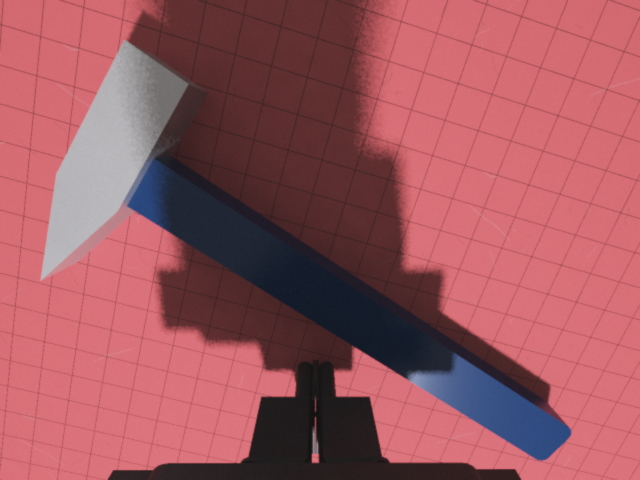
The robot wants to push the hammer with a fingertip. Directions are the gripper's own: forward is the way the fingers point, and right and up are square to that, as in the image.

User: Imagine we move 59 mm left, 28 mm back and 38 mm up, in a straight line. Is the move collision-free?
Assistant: Yes
